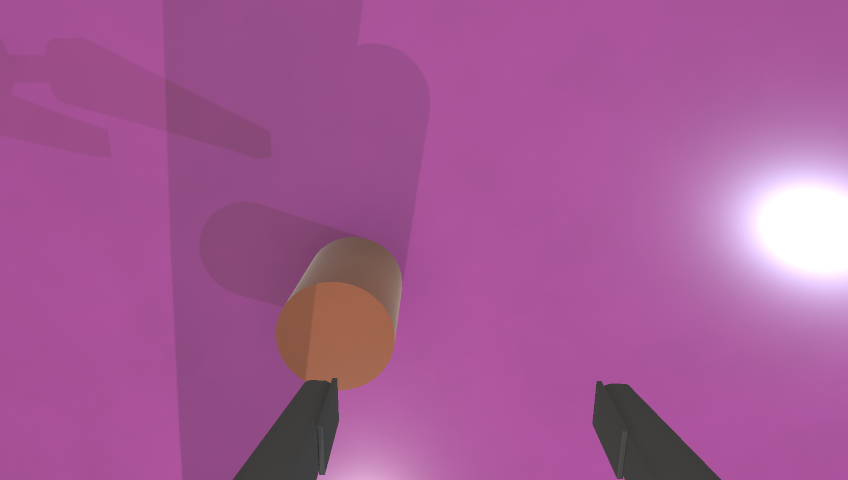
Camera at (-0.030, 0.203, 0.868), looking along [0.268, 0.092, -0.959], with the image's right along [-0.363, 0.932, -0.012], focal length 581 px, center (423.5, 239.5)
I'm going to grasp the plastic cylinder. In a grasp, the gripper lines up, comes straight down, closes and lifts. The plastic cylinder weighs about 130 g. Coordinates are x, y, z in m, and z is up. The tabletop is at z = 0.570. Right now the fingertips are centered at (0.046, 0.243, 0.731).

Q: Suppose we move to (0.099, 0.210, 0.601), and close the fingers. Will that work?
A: Yes

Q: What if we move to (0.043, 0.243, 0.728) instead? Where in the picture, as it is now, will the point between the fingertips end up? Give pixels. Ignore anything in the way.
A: (468, 387)

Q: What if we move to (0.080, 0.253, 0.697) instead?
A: (449, 439)
